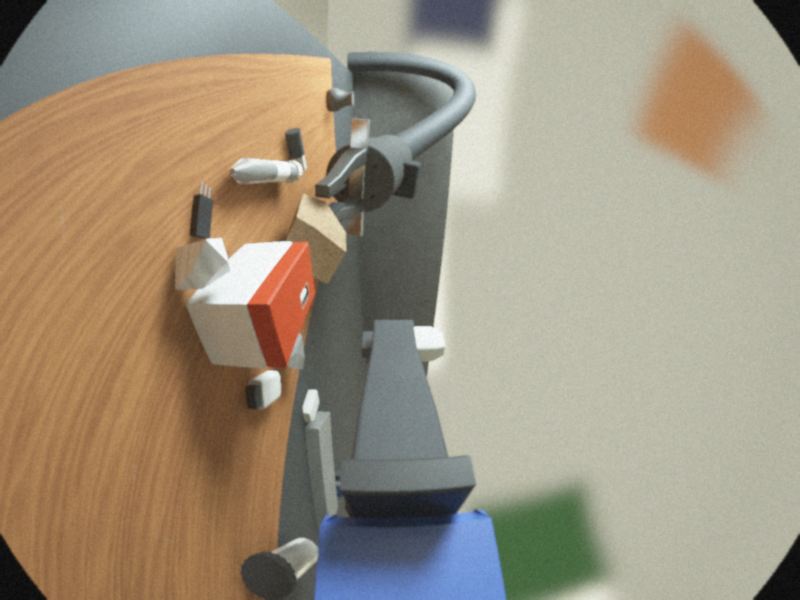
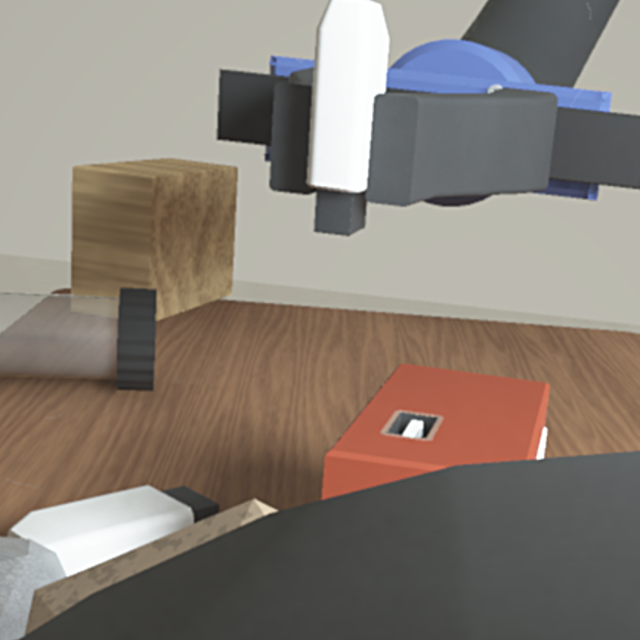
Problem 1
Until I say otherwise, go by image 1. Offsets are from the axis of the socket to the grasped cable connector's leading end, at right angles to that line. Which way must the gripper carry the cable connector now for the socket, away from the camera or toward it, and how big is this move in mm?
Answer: Away from the camera, 2 mm.
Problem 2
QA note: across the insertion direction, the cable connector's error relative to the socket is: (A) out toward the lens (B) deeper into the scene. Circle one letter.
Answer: A
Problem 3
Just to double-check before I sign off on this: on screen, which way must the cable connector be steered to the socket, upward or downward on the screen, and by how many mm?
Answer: Upward, 27 mm
